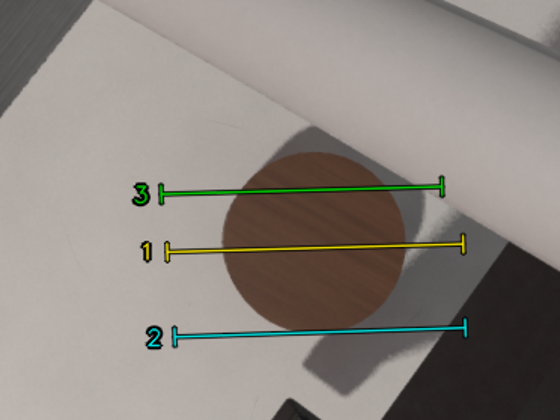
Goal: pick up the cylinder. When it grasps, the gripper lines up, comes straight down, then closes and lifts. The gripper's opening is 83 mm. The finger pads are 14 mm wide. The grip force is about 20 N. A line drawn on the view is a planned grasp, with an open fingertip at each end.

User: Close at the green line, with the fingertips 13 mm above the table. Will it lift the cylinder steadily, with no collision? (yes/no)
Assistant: yes
